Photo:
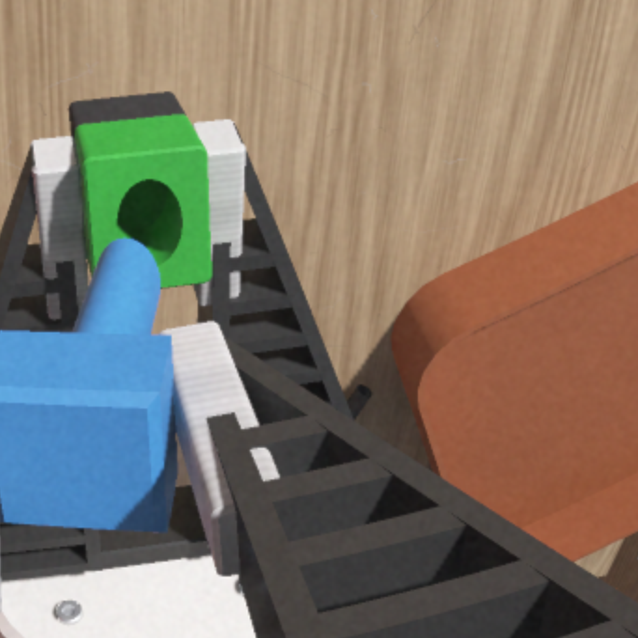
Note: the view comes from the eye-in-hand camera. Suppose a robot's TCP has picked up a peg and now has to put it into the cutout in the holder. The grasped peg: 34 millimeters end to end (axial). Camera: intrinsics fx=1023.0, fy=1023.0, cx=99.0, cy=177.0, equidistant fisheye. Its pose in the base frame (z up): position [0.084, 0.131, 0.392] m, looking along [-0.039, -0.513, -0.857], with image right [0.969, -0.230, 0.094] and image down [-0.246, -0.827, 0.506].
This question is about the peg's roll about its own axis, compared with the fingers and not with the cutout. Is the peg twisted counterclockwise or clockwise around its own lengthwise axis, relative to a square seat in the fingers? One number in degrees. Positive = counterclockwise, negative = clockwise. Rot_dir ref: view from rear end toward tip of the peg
-3

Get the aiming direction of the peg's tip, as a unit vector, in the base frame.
[0.23, -0.17, -0.96]

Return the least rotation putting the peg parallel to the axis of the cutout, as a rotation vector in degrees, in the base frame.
[2, 16, -2]

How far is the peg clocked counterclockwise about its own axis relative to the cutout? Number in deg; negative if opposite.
0

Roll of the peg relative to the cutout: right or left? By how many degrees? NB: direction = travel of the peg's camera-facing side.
0°

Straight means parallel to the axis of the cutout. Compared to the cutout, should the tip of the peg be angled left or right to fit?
Left.

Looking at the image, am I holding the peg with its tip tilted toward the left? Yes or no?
No

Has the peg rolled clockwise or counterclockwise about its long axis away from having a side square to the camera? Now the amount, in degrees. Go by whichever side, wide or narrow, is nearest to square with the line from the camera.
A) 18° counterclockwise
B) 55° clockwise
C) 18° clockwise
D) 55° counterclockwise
A
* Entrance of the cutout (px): (149, 223)
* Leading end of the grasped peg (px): (128, 281)
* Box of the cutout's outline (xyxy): [116, 179, 182, 266]
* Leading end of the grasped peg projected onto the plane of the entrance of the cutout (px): (113, 230)
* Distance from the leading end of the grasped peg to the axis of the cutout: 4.8 mm
